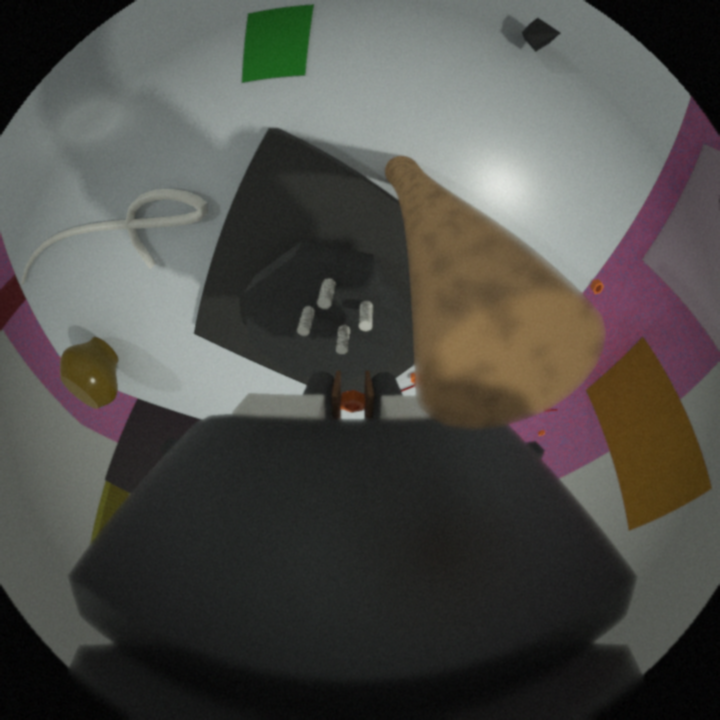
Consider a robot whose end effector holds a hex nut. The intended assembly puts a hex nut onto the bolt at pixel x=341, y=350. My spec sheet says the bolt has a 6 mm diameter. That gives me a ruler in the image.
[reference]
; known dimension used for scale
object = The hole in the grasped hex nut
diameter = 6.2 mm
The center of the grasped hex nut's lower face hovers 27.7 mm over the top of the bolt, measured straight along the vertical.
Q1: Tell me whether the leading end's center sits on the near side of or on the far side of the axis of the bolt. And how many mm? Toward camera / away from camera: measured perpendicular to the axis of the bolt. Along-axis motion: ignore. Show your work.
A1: Leading end at x=353, y=396, bolt at x=341, y=350
Gap along the axis ≈ 27.7 mm
Pushed straight on, it lands at x=356, y=348
Its miss has a component of 3.1 px to the near side
Scale that way ≈ 1.39 px/mm
Offset = 3.1 / 1.39 = 2.2 mm
=> 2.2 mm to the near side
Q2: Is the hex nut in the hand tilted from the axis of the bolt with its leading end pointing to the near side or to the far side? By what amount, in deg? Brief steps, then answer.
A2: Leading end at x=353, y=396
10 mm back along its center line: x=351, y=417
If it were straight, that would be at x=351, y=417
The difference has a component of 0.2 px to the far side
At about 1.18 px/mm, that's 0.2 / 1.18 = 0.2 mm
Its rear end leans asin(0.2 / 10) = 1° that way, so its leading end points to the near side
=> 1° to the near side
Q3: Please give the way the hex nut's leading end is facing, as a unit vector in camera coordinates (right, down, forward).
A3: [0.03, -0.77, 0.64]
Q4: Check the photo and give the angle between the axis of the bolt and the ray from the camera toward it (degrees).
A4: 47
